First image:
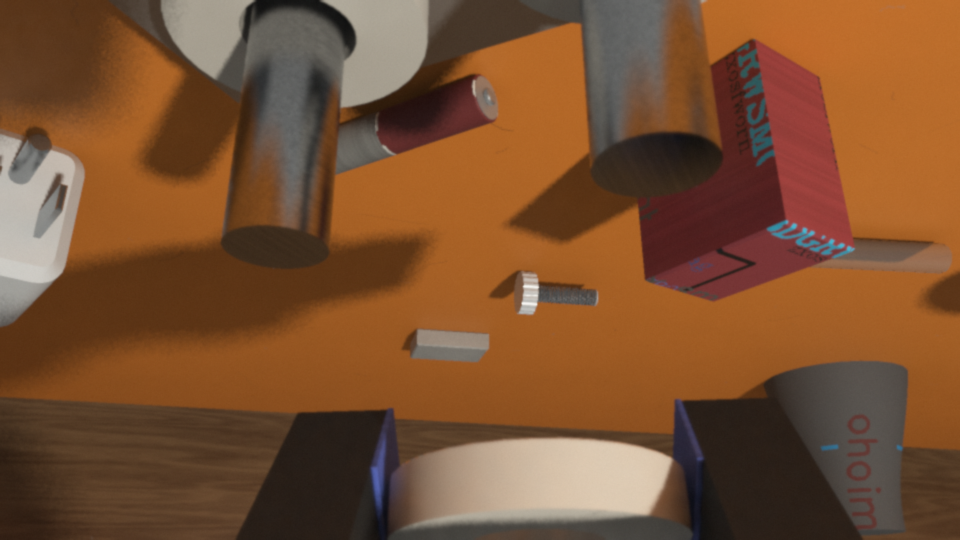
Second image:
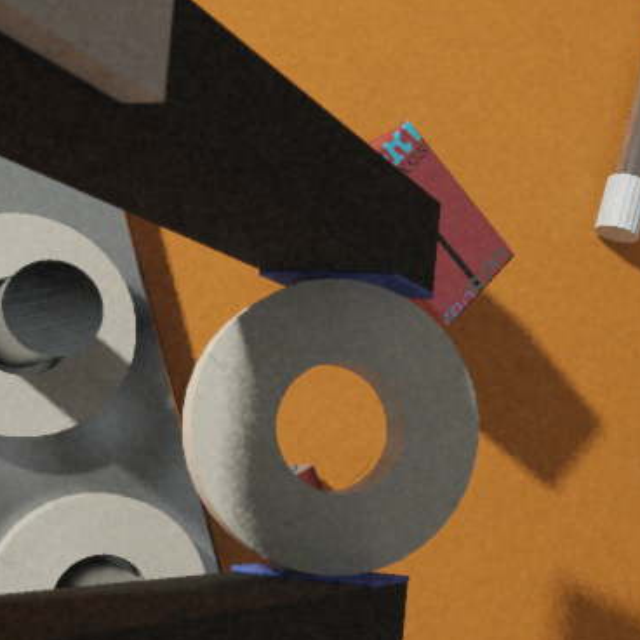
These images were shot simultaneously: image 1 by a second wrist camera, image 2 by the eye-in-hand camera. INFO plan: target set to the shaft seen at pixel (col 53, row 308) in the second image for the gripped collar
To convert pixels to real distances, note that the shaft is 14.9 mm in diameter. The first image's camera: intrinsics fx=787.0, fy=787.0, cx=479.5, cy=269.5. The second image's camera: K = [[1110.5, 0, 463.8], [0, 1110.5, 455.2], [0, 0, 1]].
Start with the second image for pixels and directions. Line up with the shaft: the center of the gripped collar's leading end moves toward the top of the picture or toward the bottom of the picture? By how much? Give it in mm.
Up, 18.4 mm
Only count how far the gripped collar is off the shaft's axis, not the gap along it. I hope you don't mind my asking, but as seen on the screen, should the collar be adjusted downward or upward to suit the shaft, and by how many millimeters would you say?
Upward, 18.4 mm
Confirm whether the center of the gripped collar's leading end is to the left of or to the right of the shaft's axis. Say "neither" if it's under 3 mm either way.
Right
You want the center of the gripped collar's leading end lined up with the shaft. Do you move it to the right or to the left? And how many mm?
Left, 32.7 mm
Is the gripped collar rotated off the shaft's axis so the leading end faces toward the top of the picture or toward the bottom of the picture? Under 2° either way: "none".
none
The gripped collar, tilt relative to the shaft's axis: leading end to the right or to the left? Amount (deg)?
Right, 7°
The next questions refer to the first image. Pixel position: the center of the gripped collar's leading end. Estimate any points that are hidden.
(535, 481)
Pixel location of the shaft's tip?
(655, 166)
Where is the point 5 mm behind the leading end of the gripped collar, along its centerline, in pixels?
(537, 517)
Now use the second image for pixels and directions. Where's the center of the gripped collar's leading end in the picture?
(326, 428)
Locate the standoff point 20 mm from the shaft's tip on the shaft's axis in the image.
(76, 295)
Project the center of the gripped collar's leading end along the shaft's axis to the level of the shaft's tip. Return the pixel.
(260, 426)
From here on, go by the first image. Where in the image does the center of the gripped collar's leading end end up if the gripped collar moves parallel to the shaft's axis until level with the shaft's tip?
(529, 282)
